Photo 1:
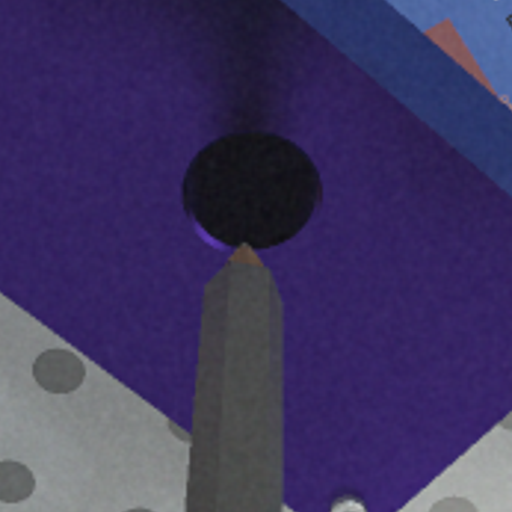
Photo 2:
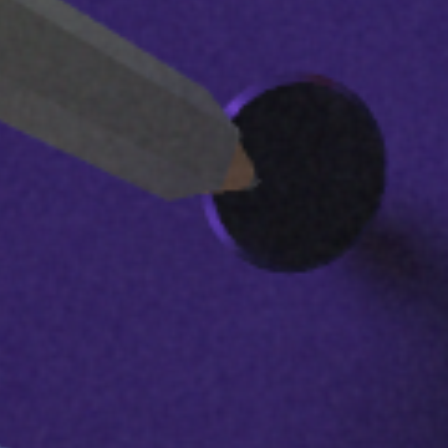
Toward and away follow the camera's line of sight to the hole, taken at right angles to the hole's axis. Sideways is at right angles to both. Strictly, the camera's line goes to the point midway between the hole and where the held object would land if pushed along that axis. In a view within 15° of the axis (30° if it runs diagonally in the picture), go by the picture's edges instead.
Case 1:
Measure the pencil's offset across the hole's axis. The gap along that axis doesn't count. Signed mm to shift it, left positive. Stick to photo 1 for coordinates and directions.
-0.7 mm

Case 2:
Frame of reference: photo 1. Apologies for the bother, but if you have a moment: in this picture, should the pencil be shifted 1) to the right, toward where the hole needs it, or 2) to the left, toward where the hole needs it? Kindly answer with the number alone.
1

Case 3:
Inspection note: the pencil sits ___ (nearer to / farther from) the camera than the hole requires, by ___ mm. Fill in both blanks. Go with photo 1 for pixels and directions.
Farther from, 2.9 mm

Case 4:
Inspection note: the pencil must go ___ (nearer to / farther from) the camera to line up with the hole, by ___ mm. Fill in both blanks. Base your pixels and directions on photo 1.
Nearer to, 2.9 mm

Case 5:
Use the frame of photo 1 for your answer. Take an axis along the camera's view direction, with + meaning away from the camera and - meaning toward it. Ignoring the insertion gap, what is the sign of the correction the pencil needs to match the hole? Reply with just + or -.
-
